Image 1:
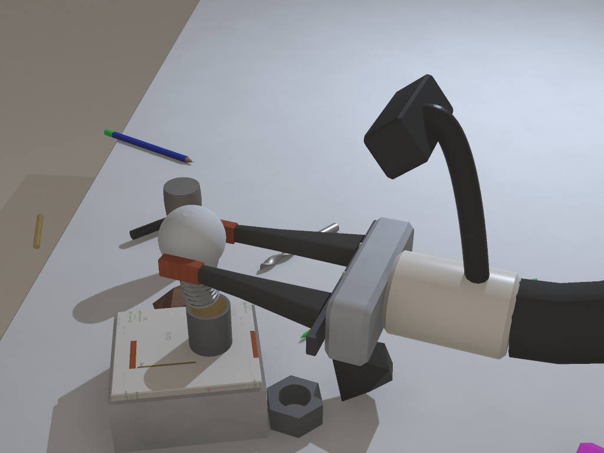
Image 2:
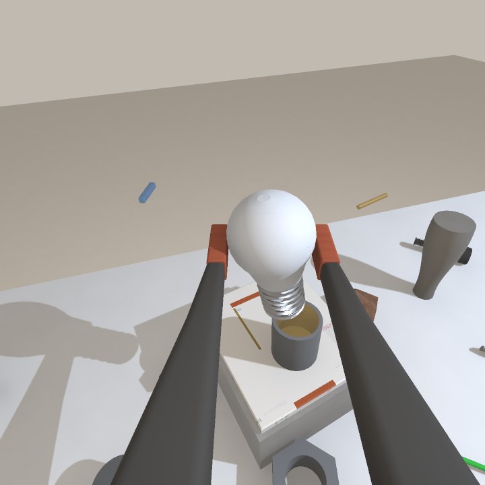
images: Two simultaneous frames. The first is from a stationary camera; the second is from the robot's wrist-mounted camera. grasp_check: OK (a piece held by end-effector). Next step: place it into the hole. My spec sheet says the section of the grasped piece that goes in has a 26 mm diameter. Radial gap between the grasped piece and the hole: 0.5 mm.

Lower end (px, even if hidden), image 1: (201, 296)
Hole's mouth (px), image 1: (208, 305)
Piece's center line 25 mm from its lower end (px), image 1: (197, 270)
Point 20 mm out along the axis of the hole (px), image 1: (206, 282)
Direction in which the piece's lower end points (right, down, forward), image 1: [0.03, 0.74, 0.67]
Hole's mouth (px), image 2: (297, 318)
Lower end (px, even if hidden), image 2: (284, 303)
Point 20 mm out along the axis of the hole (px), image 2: (299, 297)
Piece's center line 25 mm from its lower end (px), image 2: (278, 274)
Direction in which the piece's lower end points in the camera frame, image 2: [0.19, 0.75, 0.63]
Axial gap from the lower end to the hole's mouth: 14.8 mm
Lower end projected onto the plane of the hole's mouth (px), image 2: (283, 318)
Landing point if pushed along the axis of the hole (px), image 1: (202, 312)
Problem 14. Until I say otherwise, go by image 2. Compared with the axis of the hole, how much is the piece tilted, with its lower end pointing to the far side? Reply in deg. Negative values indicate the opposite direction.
2.5
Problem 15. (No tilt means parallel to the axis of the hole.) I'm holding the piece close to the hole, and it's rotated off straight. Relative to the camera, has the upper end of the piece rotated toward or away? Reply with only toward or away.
toward
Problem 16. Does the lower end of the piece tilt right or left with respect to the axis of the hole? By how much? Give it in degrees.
8.6 deg right
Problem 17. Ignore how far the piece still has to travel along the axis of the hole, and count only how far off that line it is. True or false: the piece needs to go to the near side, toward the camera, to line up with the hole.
False
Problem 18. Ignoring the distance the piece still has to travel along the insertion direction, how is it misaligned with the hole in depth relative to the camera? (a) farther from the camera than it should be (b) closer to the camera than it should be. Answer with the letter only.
b
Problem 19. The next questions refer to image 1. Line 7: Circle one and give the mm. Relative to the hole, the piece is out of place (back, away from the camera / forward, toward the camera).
Forward, toward the camera, 7.6 mm
